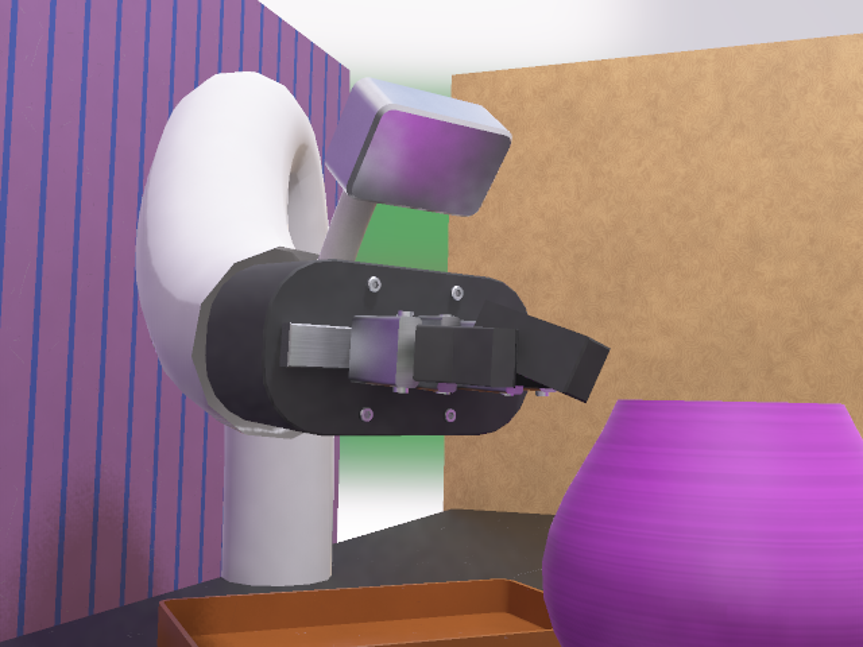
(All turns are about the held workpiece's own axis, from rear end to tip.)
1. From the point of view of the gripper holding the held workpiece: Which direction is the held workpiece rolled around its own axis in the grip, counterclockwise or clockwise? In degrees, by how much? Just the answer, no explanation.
16.6° counterclockwise
